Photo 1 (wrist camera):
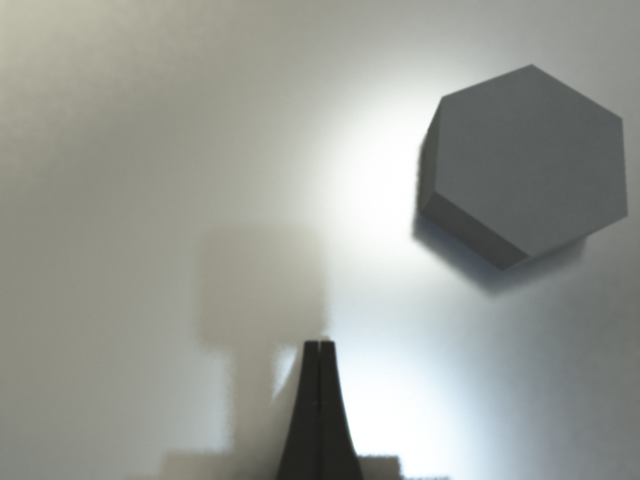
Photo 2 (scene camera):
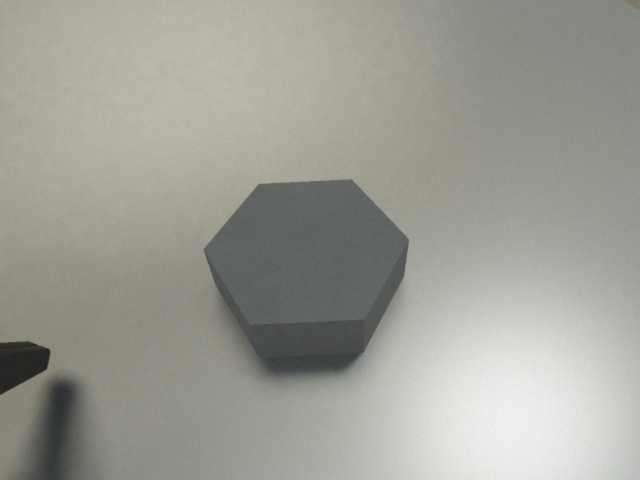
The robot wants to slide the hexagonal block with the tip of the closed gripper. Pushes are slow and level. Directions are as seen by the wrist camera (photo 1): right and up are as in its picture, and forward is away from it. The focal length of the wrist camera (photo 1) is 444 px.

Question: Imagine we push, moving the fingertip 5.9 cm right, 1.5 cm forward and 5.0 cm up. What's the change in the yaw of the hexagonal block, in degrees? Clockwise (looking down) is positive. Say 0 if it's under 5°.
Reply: 0

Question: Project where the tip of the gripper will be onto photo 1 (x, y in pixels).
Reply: [507, 177]

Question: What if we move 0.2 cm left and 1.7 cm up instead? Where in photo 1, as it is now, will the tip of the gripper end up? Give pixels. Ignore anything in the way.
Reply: [313, 285]

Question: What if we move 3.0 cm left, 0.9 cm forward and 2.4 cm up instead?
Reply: [220, 260]

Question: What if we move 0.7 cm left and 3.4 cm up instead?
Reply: [294, 227]

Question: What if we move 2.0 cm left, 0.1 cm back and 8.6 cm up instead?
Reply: [249, 40]

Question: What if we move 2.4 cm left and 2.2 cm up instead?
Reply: [234, 270]
